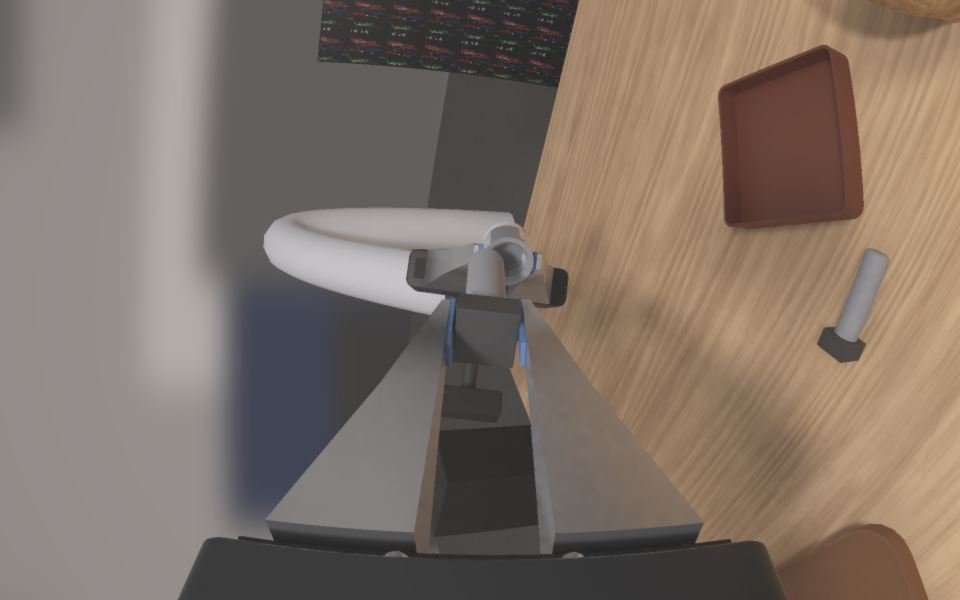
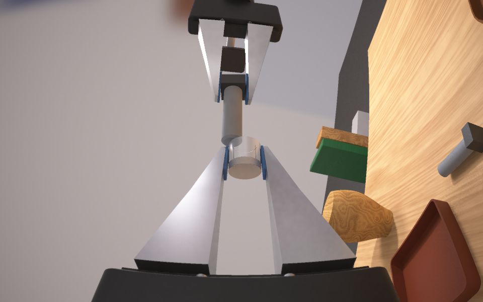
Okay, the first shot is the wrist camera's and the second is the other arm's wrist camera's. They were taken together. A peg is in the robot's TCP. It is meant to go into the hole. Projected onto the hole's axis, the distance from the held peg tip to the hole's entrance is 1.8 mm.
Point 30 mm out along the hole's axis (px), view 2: (244, 117)
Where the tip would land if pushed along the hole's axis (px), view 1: (486, 262)
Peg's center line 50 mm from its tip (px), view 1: (485, 312)
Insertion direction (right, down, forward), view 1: [0.01, -0.45, 0.89]
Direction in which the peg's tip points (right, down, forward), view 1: [0.01, -0.45, 0.89]
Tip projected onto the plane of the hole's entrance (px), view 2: (231, 144)
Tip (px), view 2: (231, 142)

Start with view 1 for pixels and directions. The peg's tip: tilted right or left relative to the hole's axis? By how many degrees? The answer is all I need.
0°
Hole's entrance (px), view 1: (507, 261)
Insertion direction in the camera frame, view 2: [0.00, 0.84, -0.55]
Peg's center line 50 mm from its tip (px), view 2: (232, 97)

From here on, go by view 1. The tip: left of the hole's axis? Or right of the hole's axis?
Left

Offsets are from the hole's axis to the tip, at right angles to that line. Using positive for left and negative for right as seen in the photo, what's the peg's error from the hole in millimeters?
+10.5 mm
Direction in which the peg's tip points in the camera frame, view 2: [0.00, 0.84, -0.55]
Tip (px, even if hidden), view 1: (486, 263)
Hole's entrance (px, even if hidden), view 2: (244, 145)

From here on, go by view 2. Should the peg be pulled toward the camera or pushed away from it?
pushed
